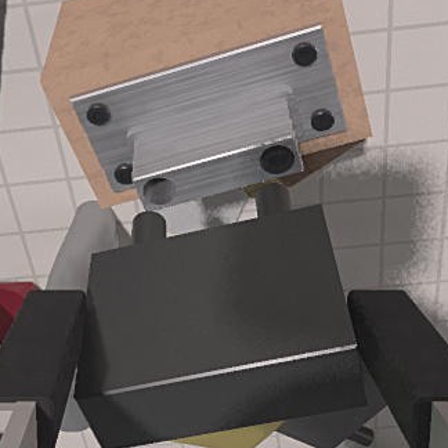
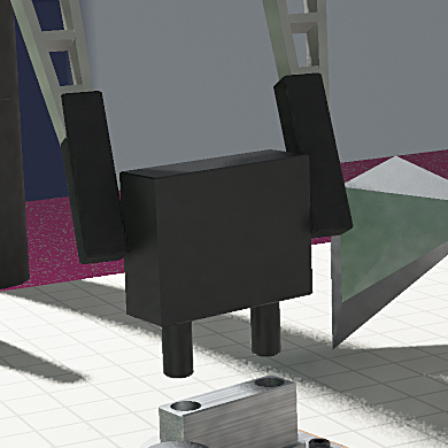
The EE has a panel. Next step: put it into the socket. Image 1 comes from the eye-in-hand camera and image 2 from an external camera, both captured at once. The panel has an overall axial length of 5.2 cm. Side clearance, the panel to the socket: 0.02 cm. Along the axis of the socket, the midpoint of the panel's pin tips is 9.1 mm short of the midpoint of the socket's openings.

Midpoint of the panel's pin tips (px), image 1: (210, 209)
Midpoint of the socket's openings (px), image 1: (217, 175)
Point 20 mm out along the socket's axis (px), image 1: (222, 232)
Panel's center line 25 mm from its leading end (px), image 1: (215, 289)
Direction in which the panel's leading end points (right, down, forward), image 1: [0.00, -0.57, 0.82]
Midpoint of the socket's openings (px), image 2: (228, 393)
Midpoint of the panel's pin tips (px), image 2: (223, 363)
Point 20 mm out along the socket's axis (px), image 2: (225, 318)
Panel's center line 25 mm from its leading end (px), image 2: (219, 268)
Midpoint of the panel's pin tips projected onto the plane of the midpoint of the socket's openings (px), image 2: (224, 397)
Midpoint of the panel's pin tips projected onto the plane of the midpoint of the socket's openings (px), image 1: (208, 184)
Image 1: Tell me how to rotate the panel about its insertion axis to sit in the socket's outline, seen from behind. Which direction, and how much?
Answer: Counterclockwise, 3 degrees
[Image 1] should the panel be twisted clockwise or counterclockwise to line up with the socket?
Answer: counterclockwise
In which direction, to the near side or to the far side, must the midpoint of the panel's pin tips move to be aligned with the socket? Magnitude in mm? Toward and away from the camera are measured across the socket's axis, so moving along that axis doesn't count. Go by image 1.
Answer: 2.2 mm to the near side
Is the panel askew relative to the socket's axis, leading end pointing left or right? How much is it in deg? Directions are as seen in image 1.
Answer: 0°
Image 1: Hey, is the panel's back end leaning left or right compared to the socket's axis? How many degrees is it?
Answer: 0°
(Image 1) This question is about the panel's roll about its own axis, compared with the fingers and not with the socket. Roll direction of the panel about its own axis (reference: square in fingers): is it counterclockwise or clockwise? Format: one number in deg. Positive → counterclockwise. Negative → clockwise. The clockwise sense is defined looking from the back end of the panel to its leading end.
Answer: +16
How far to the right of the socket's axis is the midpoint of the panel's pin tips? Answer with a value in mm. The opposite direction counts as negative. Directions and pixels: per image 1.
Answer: -2.2
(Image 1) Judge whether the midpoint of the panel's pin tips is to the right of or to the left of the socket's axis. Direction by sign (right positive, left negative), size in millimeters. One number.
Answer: -2.2
